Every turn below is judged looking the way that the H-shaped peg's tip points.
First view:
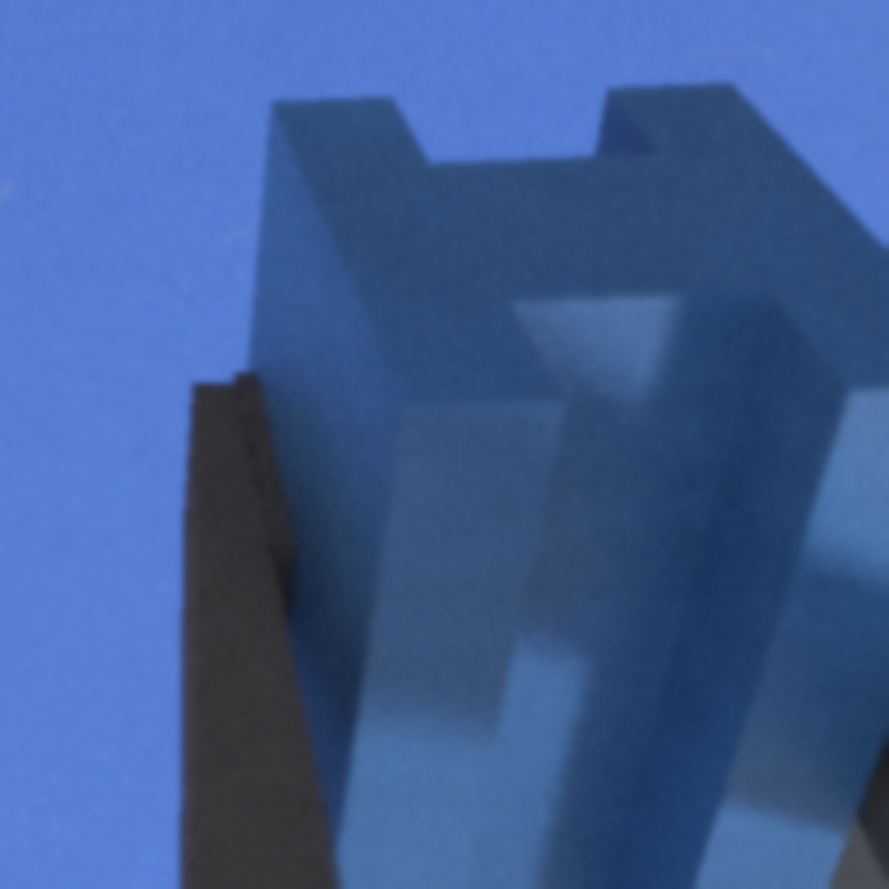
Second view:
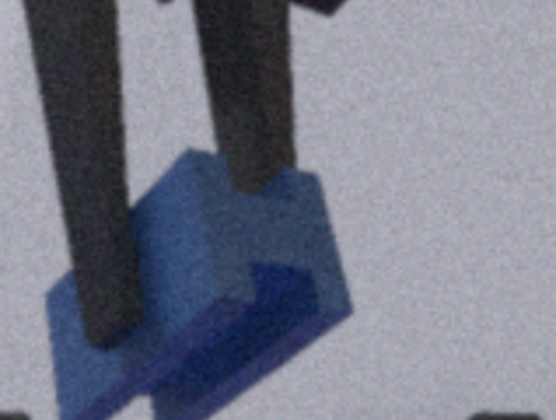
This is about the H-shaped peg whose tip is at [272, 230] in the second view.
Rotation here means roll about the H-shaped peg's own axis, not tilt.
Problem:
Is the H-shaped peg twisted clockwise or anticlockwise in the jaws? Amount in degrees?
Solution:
clockwise, 4°
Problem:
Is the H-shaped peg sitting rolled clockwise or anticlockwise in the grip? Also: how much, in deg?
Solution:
clockwise, 4°
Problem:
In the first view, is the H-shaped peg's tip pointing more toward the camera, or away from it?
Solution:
toward
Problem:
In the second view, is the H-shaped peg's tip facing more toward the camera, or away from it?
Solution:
toward
